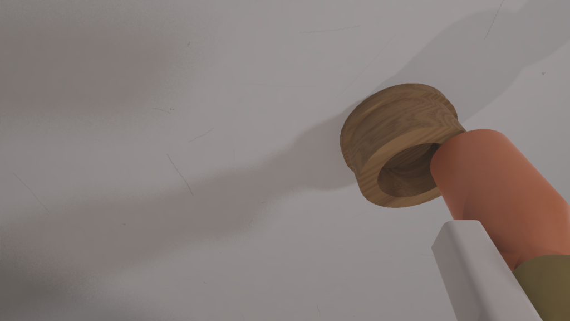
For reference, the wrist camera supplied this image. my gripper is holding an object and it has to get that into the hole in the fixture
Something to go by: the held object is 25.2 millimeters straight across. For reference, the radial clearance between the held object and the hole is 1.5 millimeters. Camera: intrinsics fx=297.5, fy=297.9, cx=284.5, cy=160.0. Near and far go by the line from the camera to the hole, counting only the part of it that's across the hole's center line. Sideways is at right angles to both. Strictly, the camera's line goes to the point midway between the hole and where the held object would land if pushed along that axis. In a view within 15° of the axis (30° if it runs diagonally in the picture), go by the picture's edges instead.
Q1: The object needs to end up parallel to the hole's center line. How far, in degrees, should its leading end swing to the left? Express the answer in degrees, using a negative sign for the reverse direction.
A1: +3
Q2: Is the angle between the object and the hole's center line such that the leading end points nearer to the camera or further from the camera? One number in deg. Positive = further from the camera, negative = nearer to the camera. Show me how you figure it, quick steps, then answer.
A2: Leading end at [468, 159]
30 mm back along its center line: [517, 231]
If it were straight, that would be at [528, 236]
The difference has a component of 7.5 px nearer to the camera
At about 1.57 px/mm, that's 7.5 / 1.57 = 4.8 mm
Its back end leans asin(4.8 / 30) = 9° that way, so its leading end points further from the camera
Answer: +9
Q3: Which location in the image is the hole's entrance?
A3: [416, 172]
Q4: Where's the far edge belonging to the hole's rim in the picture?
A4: [430, 190]
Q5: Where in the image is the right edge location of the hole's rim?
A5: [454, 152]
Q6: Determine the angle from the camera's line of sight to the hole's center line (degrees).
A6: 53 deg
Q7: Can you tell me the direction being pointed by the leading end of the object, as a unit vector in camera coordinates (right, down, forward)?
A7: [0.06, -0.63, 0.78]
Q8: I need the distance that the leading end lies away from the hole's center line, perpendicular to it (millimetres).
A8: 16.8 mm
